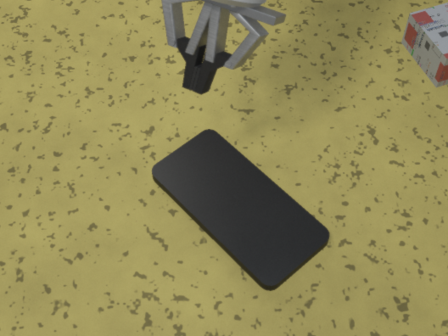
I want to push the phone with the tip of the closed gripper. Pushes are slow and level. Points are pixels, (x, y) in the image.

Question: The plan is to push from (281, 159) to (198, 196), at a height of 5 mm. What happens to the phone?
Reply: It slides, and turns counterclockwise by about 40° (seen from above).
